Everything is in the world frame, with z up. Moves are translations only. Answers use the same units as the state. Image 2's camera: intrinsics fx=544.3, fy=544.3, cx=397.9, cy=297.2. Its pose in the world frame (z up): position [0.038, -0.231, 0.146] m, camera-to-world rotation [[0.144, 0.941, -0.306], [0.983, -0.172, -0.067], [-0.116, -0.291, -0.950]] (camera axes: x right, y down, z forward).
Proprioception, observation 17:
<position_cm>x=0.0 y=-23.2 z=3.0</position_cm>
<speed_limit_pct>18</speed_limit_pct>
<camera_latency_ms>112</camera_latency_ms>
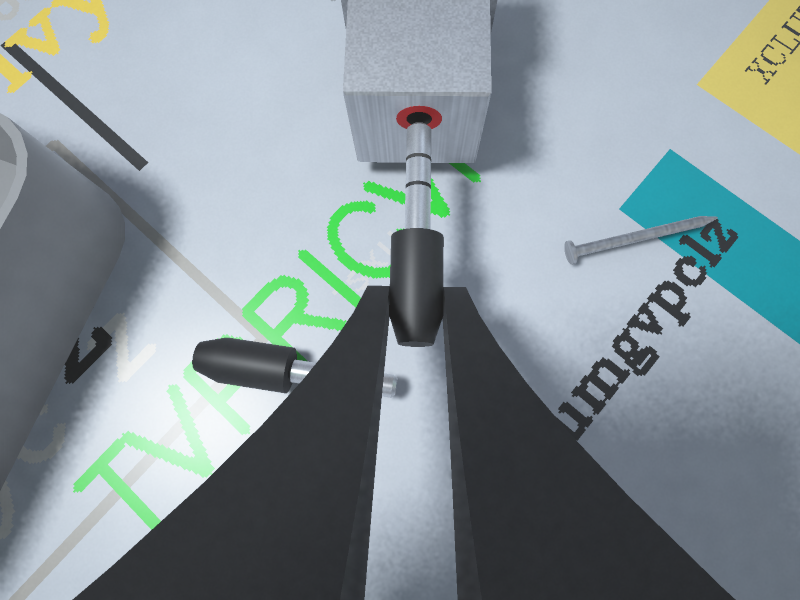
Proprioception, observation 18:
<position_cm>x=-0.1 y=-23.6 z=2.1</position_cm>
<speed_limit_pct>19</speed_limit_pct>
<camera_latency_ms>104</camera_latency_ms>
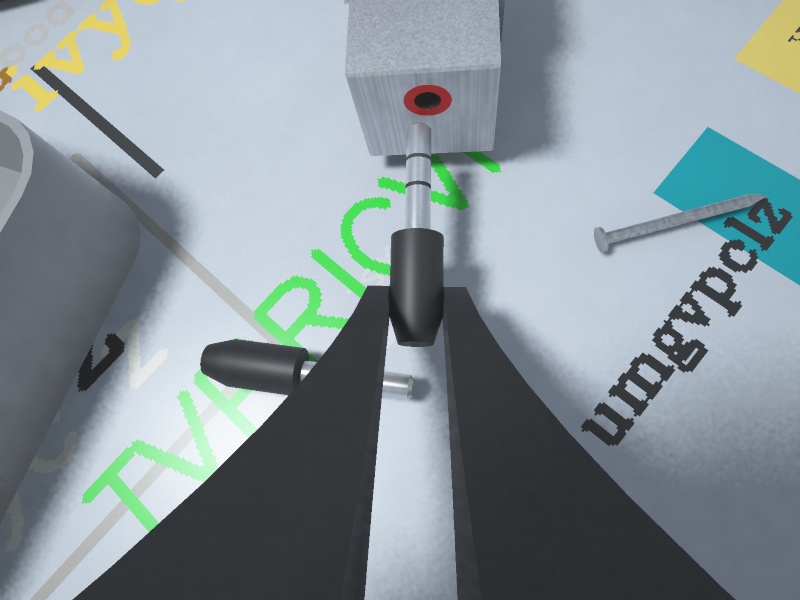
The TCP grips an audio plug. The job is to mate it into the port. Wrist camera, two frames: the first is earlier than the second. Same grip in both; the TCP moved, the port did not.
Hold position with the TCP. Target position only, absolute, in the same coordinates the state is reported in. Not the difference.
x=-0.1 y=-23.6 z=2.1
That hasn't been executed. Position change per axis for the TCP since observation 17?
x=-0.1 y=-0.4 z=-0.9
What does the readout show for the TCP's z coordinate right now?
2.1
